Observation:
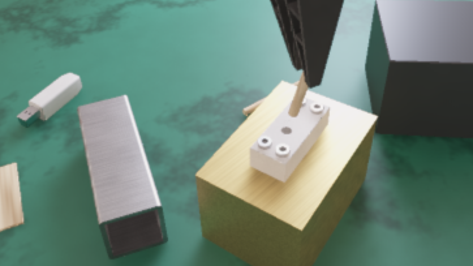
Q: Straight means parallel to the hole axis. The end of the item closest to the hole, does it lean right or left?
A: It leans left.
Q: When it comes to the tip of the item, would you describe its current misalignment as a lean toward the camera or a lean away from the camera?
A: Away
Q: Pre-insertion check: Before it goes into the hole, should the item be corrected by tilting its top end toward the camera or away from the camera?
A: Its top end should be tilted 12° away from the camera.
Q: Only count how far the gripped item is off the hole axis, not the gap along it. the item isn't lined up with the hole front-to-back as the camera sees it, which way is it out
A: forward, toward the camera
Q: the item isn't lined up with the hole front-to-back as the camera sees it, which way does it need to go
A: back, away from the camera
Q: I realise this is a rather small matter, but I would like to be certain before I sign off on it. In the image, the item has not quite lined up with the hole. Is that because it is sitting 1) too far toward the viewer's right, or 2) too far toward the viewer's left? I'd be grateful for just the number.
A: 1
